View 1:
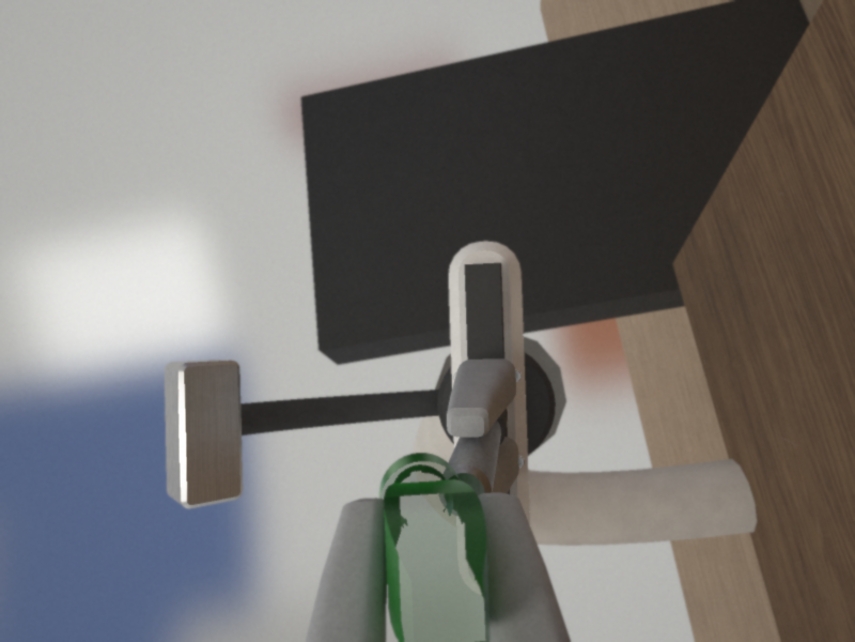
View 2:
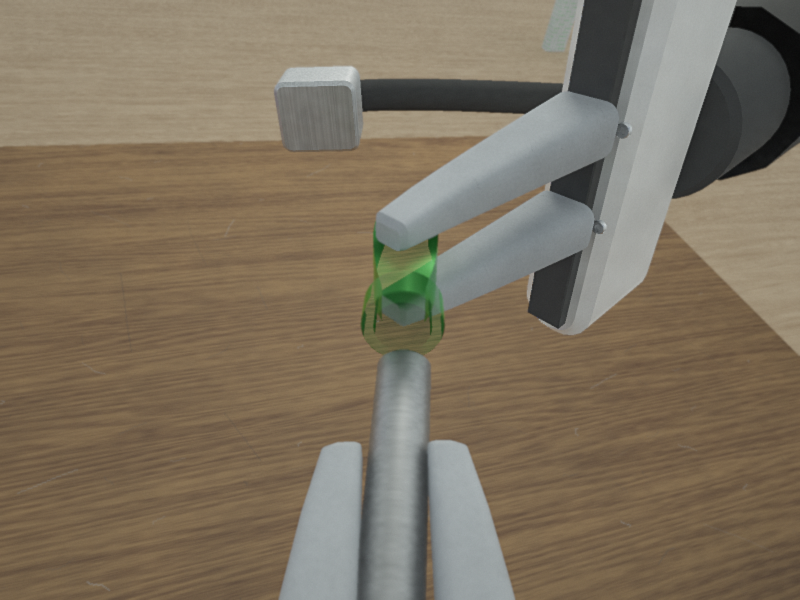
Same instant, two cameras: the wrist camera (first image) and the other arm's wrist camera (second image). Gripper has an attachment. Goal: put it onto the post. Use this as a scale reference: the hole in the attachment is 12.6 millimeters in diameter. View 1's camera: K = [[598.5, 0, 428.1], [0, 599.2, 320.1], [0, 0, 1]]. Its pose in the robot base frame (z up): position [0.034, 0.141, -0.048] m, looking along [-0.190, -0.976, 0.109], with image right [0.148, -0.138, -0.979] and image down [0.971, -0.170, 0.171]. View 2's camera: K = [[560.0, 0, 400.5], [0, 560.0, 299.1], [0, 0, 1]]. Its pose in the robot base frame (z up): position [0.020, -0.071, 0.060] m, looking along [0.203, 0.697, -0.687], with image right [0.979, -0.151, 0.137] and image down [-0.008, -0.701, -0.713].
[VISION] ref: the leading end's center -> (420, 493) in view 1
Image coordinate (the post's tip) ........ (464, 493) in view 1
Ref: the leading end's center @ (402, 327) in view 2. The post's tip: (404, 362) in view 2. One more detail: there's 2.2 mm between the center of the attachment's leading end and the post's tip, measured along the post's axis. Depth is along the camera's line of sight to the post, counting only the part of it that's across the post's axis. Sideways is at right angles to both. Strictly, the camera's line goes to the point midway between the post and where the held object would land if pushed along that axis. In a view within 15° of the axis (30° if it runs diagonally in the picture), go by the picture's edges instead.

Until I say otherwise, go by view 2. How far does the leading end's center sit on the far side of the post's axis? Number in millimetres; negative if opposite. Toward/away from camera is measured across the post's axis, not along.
-9.3
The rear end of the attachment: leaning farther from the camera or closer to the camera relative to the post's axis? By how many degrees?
Farther, 13.6°
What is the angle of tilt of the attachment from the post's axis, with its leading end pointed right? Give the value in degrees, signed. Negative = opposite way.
+1.0
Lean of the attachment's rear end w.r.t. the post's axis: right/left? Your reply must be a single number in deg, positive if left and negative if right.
+1.0
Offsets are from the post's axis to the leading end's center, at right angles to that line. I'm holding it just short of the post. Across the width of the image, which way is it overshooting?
To the left.
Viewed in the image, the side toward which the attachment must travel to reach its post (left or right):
Right
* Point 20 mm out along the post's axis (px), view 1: (453, 527)
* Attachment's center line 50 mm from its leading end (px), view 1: (445, 600)
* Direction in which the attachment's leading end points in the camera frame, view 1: [-0.08, 0.00, 1.00]
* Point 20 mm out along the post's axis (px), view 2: (408, 297)
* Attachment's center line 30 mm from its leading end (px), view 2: (405, 259)
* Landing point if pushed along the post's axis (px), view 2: (402, 334)
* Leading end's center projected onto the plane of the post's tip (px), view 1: (422, 490)
